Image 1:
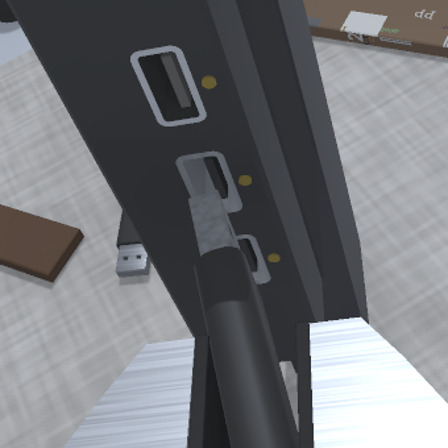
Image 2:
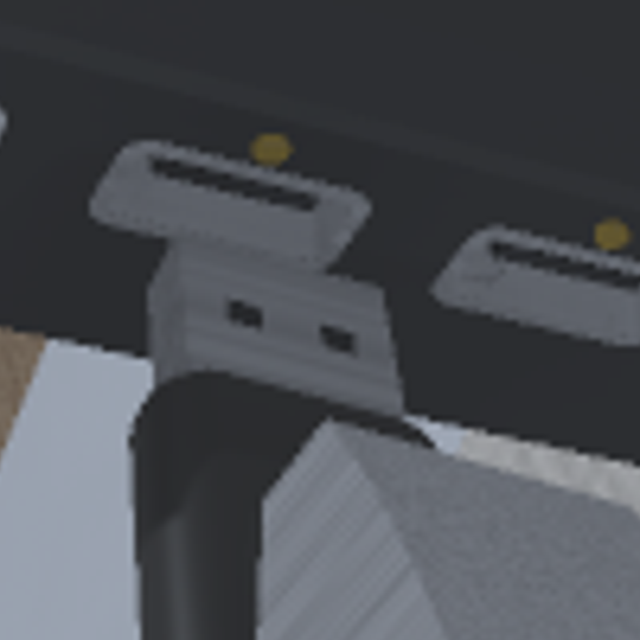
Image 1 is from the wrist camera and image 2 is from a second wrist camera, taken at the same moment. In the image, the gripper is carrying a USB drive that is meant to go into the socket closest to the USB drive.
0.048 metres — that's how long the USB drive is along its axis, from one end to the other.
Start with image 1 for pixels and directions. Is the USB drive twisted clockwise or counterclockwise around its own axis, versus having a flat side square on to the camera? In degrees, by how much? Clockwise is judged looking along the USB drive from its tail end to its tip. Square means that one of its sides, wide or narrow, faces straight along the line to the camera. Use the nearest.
counterclockwise, 6°
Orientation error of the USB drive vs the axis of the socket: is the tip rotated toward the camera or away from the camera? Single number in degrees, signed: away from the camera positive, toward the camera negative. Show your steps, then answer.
If it were straight, the USB drive would be seen about 53° from end-on
It's seen about 47° from end-on
Its tail end leans 53 - 47 = 6° toward the camera, so its tip points away from the camera
So: 6
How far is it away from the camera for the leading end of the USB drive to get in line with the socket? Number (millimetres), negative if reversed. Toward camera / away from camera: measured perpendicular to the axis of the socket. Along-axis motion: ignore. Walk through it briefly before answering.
Image 1: tip at [213, 219], socket at [210, 184]
Image 2: tip at [265, 288], socket at [230, 207]
Let g be the gap along the axis, d the offset away from image 1's camera, and s the offset to the right in image 1
s ≈ 0.6 mm
In image 1 it looks 5.1 mm out along the axis: 0.78 g + 0.63 d = 5.1
In image 2 it looks 1.6 mm across the axis (right is positive): 0.75 d + 0.66 s = 1.6
Solving: g = 5.2 mm, d = 1.6 mm
So: -1.6
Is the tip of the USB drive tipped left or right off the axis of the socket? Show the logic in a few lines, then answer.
Tip at [213, 219]
30 mm back along its center line: [255, 392]
If it were straight, that would be at [208, 410]
The difference has a component of 45.5 px right
At about 8.01 px/mm, that's 45.5 / 8.01 = 5.7 mm
Its tail end leans asin(5.7 / 30) = 11° that way, so its tip points left
So: left
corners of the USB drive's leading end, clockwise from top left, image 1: [187, 197], [217, 188], [237, 239], [209, 248]
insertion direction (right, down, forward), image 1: [-0.02, -0.75, 0.66]
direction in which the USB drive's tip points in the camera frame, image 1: [-0.21, -0.66, 0.72]
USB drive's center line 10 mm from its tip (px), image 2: [281, 415]
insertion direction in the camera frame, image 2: [-0.07, -0.72, 0.69]
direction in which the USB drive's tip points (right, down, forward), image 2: [-0.11, -0.54, 0.83]
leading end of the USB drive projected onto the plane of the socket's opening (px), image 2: [260, 212]
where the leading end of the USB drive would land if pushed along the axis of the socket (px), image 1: [214, 191]
